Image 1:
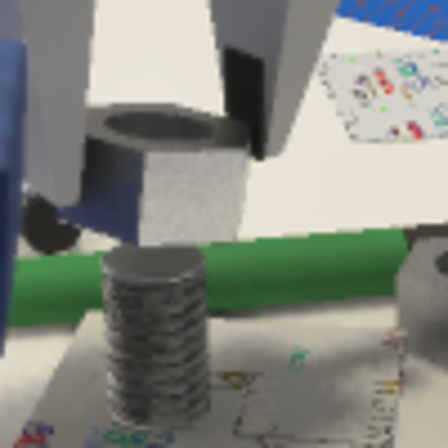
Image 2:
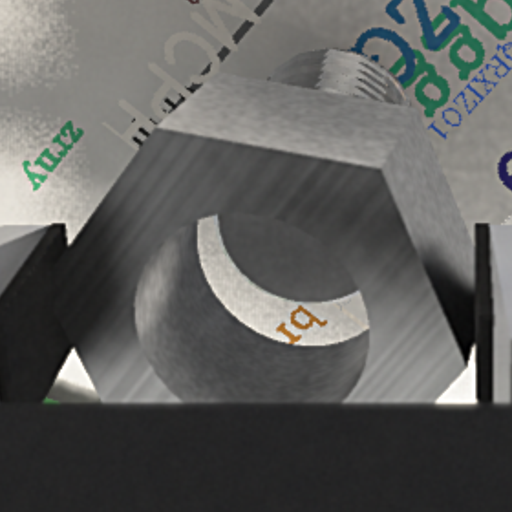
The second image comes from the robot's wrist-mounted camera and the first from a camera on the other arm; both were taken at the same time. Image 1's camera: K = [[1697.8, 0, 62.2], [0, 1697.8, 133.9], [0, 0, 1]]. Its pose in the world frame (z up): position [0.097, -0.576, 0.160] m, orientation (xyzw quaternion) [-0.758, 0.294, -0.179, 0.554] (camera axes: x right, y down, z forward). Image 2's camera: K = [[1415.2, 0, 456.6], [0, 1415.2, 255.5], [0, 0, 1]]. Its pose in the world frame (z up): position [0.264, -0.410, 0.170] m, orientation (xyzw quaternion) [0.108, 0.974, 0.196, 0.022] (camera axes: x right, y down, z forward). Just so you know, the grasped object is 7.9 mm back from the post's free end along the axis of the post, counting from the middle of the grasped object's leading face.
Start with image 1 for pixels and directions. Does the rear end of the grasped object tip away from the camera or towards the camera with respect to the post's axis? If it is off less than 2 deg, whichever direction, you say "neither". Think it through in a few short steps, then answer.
If it were straight, the grasped object would be seen about 68° from end-on
It's seen about 72° from end-on
Its rear end leans 72 - 68 = 4° away from the camera, so its leading end points towards the camera
Answer: Away
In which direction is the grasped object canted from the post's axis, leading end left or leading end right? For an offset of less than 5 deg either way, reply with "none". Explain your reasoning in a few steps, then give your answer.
Leading end at (151, 216)
10 mm back along its center line: (156, 163)
If it were straight, that would be at (149, 165)
The difference has a component of 6.9 px right
At about 5.57 px/mm, that's 6.9 / 5.57 = 1.2 mm
Its rear end leans asin(1.2 / 10) = 7° that way, so its leading end points left
Answer: Left
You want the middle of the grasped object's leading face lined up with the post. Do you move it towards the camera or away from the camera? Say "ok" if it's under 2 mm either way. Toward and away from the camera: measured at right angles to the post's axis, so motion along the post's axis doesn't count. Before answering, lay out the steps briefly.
Image 1: leading end at (151, 216), post at (153, 256)
Image 2: leading end at (300, 249), post at (308, 220)
Let g be the gap along the axis, d the offset away from image 1's camera, and s the offset to the right in image 1
s ≈ 0.0 mm
In image 1 it looks 7.2 mm out along the axis: 0.92 g + 0.39 d = 7.2
In image 2 it looks 2.9 mm out along the axis: 0.38 g + 0.9 d - 0.22 s = 2.9
Solving: g = 7.9 mm, d = -0.1 mm
Answer: ok
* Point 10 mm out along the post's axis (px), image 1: (151, 205)
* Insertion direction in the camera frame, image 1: [0.05, 0.95, 0.32]
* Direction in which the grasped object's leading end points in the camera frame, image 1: [-0.07, 0.96, 0.26]
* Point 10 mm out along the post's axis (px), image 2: (298, 259)
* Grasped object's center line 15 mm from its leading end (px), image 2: (257, 316)
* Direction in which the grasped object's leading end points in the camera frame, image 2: [0.14, -0.38, 0.91]
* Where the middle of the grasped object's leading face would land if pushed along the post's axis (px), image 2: (308, 219)
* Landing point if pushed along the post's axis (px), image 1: (153, 256)
